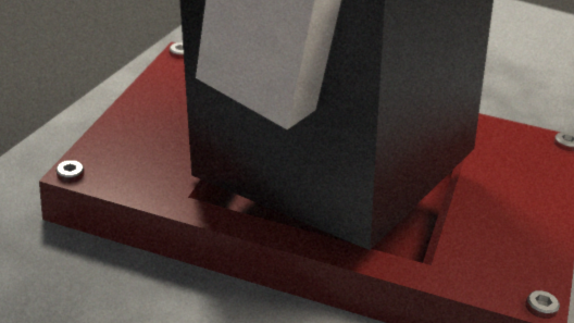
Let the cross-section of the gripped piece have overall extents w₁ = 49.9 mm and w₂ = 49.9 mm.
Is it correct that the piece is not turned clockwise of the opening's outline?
No
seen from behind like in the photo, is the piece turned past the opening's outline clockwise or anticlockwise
clockwise
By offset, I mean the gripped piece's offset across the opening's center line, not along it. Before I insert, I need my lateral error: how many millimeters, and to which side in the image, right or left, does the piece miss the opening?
1.1 mm, left
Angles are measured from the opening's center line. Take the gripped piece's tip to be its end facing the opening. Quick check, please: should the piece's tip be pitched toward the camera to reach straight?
No
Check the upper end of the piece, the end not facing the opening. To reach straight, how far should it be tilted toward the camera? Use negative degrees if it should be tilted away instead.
2°
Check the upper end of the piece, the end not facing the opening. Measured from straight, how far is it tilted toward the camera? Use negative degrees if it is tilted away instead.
-2°
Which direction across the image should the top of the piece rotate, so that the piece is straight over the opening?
Right
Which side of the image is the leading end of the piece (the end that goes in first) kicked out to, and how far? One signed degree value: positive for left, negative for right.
-5°
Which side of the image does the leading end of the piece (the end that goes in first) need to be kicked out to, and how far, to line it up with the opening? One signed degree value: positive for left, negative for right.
5°
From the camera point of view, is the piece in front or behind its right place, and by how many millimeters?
In front, 6.1 mm
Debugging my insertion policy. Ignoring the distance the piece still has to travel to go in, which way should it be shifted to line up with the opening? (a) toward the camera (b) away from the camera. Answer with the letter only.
b
